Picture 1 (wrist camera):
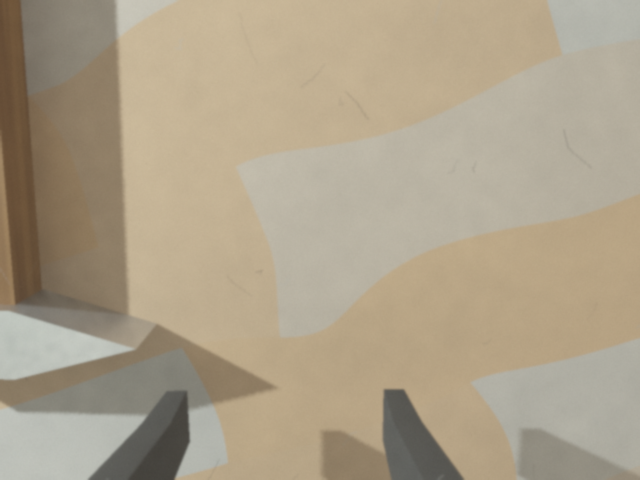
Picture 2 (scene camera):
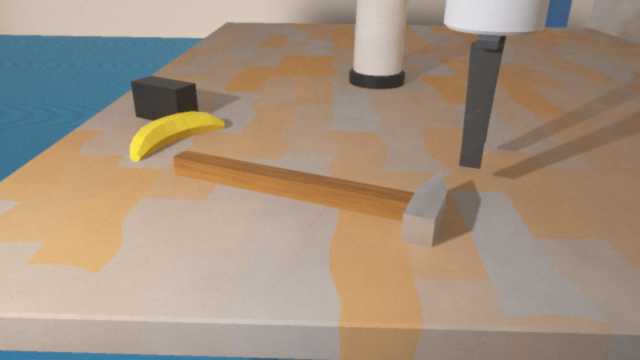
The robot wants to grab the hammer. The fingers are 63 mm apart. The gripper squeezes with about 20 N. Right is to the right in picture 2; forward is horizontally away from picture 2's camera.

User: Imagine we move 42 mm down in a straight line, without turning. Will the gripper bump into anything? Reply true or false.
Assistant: true
